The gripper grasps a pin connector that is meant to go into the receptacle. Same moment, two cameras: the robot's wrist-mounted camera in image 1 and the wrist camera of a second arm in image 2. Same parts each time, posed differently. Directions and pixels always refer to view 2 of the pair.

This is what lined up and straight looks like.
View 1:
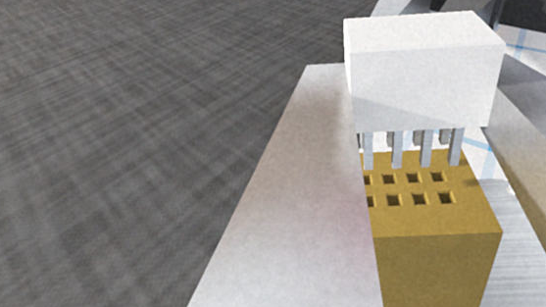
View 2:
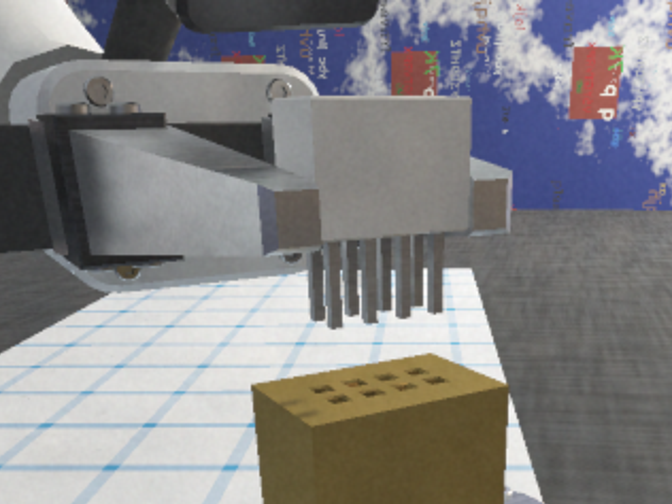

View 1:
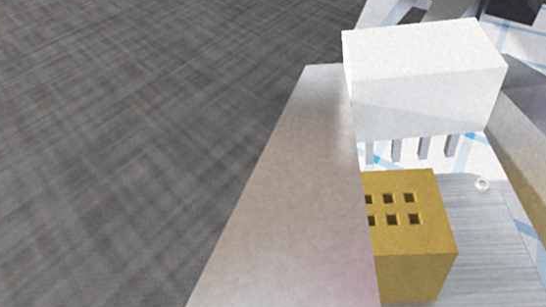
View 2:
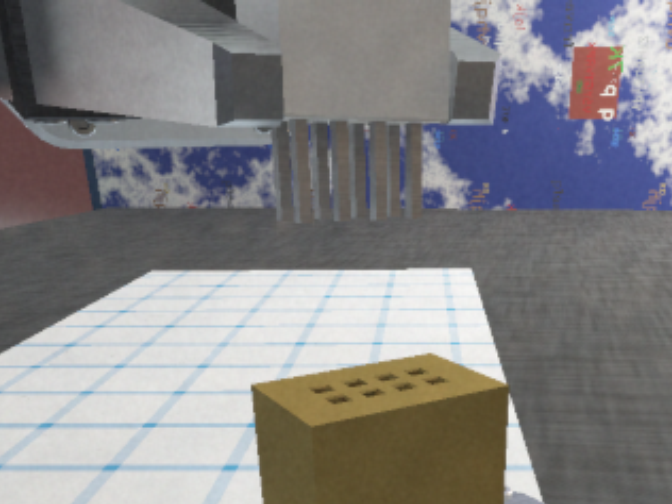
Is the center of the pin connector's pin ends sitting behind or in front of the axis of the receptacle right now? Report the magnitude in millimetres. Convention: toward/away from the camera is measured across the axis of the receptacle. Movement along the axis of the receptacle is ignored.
3 mm in front
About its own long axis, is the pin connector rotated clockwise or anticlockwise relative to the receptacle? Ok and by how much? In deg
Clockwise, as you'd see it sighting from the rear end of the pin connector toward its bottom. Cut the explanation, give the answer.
1 degree anticlockwise
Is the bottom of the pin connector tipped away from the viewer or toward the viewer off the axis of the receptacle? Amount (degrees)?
3 degrees toward
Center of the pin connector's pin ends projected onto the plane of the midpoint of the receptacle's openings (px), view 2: (357, 392)

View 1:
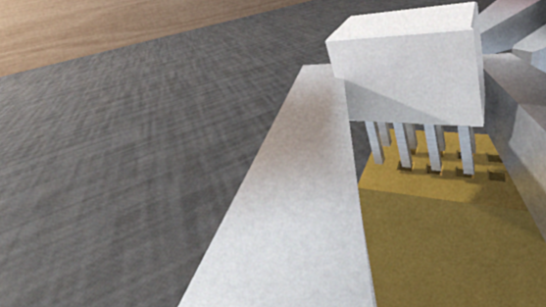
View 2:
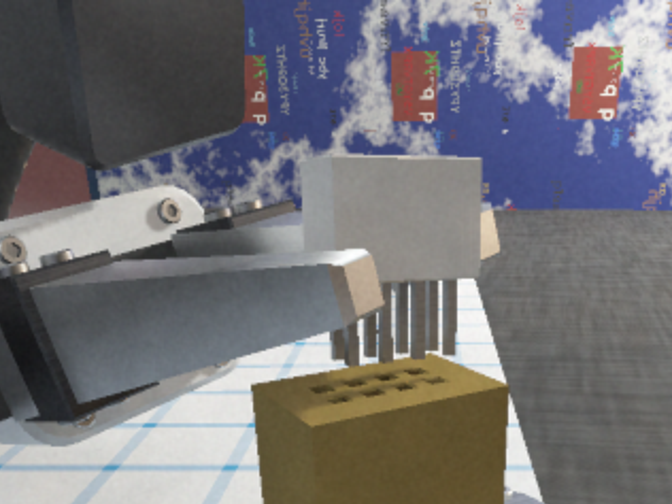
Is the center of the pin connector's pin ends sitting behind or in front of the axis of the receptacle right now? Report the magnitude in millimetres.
4 mm behind
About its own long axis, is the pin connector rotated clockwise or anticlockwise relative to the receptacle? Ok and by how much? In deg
4 degrees clockwise
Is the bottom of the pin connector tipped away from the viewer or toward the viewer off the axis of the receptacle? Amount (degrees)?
6 degrees toward
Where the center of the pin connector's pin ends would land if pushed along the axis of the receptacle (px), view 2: (394, 375)

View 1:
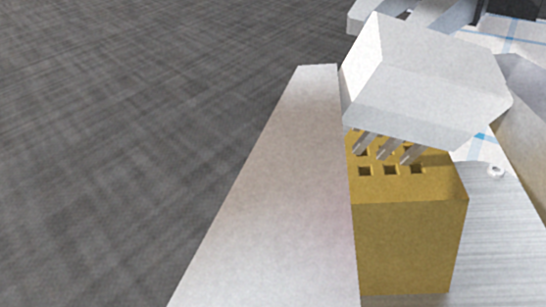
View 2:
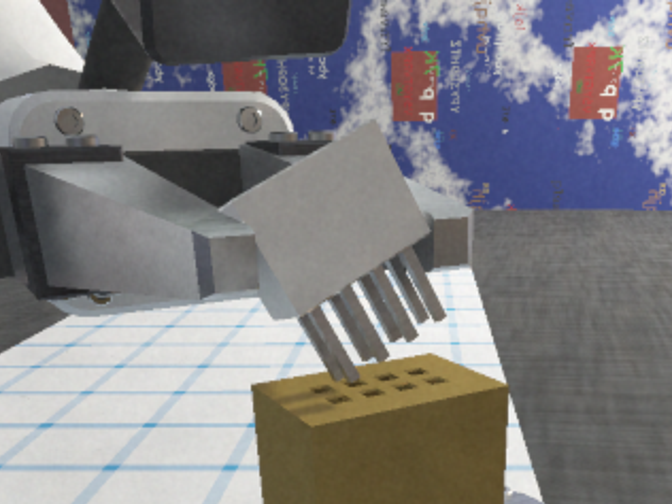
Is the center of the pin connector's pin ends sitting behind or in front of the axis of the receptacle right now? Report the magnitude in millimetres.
1 mm behind
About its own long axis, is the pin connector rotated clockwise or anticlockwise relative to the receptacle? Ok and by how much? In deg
1 degree clockwise
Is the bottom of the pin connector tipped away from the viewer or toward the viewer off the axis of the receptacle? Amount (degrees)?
1 degree toward
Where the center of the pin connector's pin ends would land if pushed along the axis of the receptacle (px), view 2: (391, 382)
